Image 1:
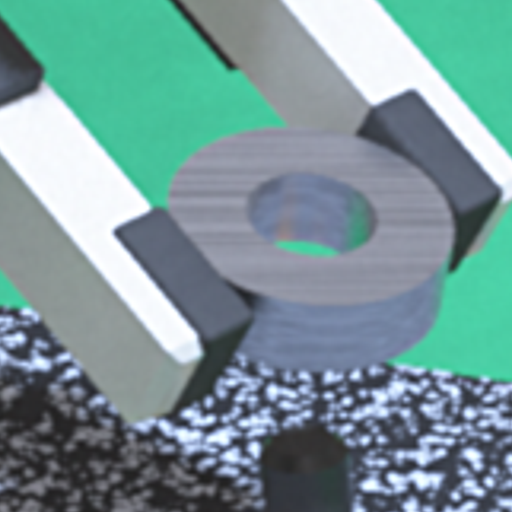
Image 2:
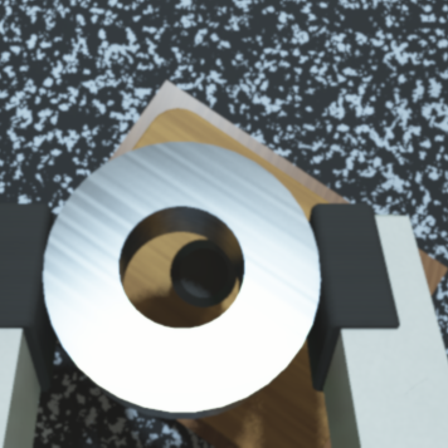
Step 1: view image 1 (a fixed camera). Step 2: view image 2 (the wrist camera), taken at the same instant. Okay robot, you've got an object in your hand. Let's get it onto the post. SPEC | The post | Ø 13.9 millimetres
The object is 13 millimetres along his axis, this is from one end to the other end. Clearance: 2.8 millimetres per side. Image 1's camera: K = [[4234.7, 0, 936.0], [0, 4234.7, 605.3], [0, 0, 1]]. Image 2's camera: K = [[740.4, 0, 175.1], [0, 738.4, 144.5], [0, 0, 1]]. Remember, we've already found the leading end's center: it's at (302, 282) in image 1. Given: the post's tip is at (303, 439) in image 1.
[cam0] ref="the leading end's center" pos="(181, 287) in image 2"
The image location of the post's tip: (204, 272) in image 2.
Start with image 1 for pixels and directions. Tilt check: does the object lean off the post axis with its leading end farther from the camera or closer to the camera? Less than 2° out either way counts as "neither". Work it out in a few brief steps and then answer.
If it were straight, the object would be seen about 63° from end-on
It's seen about 51° from end-on
Its rear end leans 63 - 51 = 12° closer to the camera, so its leading end points farther from the camera
Answer: Farther

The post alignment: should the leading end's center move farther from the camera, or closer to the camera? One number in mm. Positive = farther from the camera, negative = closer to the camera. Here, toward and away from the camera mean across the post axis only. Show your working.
Leading end at (302, 282), post at (303, 439)
Gap along the axis ≈ 24.3 mm
Pushed straight on, it lands at (313, 422)
Its miss has a component of 15.8 px farther from the camera
Scale that way ≈ 3.22 px/mm
Offset = 15.8 / 3.22 = 4.9 mm
Answer: -4.9
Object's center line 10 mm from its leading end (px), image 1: (309, 230)
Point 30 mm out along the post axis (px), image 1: (288, 264)
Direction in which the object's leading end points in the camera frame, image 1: [-0.21, 0.72, 0.66]
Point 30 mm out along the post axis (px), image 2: (209, 272)
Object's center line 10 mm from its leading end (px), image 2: (181, 271)
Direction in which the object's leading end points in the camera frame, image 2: [0.00, 0.43, 0.90]
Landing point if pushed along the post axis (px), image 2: (181, 285)
